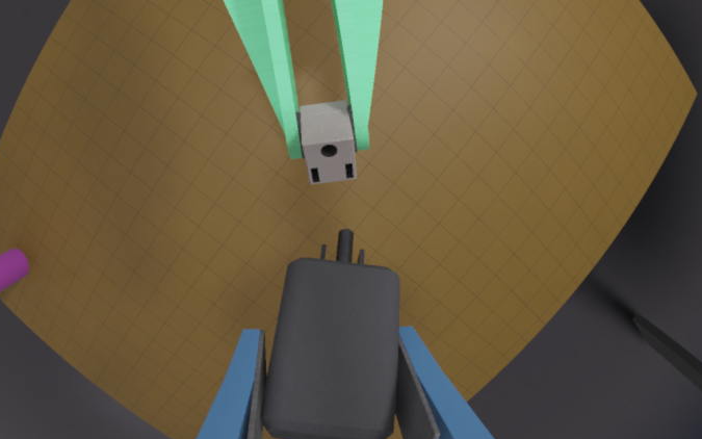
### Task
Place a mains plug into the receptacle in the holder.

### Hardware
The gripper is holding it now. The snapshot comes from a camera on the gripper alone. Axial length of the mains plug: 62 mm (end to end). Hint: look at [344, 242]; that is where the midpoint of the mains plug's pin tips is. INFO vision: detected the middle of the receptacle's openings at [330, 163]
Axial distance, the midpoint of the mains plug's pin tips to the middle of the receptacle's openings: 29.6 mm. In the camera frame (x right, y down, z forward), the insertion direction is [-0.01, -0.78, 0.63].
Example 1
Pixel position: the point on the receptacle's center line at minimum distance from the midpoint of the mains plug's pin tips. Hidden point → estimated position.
[338, 228]
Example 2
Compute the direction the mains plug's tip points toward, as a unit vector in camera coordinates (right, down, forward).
[0.15, -0.79, 0.60]
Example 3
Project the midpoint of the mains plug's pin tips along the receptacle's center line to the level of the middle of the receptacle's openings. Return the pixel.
[336, 178]
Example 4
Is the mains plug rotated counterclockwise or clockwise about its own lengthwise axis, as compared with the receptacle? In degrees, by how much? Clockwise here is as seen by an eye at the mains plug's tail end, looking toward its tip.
Clockwise, 10 degrees
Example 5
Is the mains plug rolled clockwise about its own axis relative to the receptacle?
Yes
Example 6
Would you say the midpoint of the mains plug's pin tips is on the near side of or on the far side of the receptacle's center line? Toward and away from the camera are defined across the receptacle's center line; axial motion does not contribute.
Far side
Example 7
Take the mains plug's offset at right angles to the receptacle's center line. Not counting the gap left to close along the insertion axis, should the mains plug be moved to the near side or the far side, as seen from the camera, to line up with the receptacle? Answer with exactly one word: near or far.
near
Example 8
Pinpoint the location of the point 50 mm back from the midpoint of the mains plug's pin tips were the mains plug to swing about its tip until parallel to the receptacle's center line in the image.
[358, 396]
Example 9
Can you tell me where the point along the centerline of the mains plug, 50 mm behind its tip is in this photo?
[327, 397]
